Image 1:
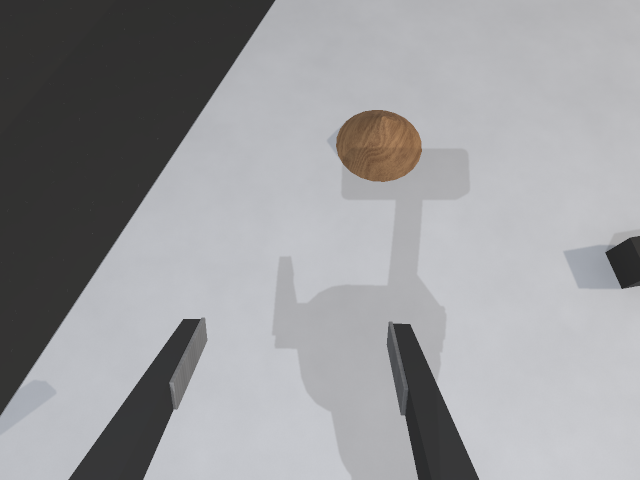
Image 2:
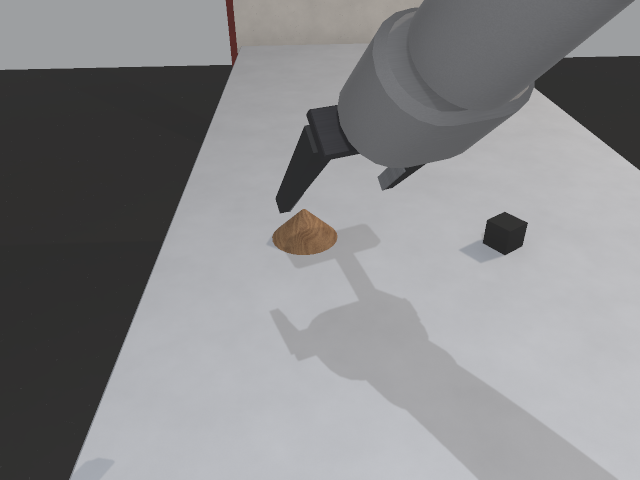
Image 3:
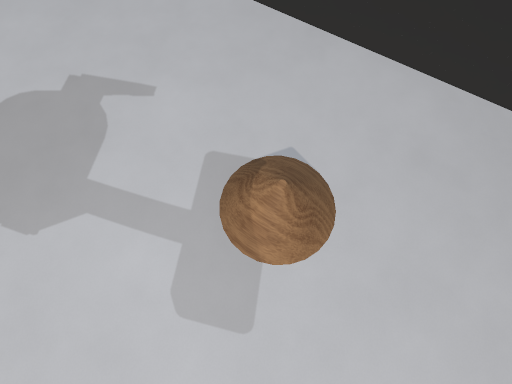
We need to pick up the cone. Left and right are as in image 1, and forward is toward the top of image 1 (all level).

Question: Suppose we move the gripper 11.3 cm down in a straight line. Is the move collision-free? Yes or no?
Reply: Yes
